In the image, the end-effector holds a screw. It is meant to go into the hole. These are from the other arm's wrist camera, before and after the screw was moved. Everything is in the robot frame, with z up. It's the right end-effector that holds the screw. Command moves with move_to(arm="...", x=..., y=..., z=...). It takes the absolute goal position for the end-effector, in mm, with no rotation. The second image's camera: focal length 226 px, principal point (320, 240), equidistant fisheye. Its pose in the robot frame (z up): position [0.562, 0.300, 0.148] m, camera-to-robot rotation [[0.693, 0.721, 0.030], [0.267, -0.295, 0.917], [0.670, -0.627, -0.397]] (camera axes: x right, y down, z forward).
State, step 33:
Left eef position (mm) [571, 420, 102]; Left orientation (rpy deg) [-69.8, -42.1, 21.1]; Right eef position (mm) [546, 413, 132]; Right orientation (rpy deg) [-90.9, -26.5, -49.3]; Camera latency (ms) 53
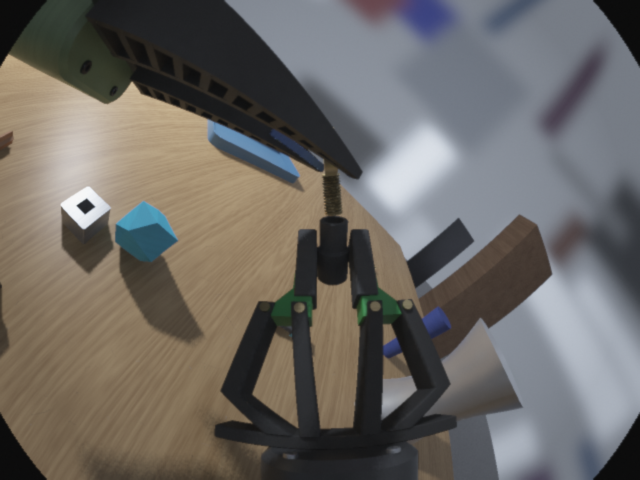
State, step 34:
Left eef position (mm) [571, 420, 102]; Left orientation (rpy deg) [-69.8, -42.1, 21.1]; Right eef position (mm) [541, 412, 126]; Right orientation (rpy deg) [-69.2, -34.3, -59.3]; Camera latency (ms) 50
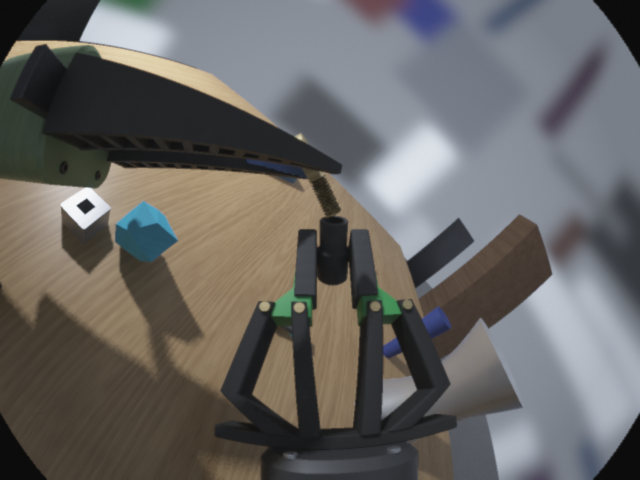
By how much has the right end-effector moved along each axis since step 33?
[-5, -1, -6]
